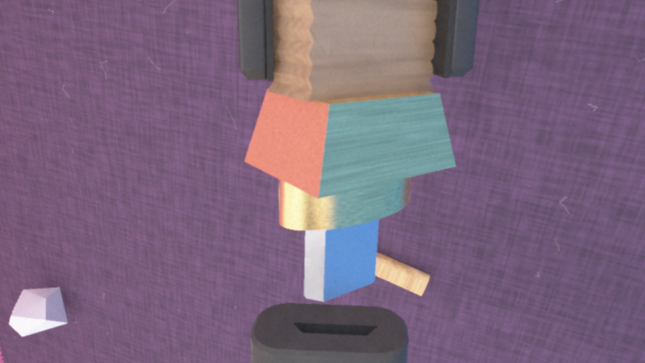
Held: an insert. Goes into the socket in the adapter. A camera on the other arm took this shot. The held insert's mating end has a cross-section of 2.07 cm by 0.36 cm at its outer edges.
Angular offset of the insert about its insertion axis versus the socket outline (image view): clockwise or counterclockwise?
counterclockwise

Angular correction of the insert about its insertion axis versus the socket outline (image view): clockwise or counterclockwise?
clockwise

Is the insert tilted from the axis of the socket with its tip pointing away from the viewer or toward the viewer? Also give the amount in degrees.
1.1 deg toward

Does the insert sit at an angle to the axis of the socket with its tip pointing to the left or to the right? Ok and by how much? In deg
1.4 deg left

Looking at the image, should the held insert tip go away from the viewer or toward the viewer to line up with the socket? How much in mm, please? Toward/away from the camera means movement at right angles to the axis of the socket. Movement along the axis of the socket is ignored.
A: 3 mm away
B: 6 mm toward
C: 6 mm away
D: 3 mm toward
A

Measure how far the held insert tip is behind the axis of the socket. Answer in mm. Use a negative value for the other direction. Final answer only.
-3

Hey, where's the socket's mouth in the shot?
(334, 329)

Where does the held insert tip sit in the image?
(345, 288)

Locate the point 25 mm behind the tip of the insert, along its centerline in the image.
(349, 186)

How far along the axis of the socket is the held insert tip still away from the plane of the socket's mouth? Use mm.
13 mm

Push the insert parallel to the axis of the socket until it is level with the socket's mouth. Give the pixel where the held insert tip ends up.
(344, 336)
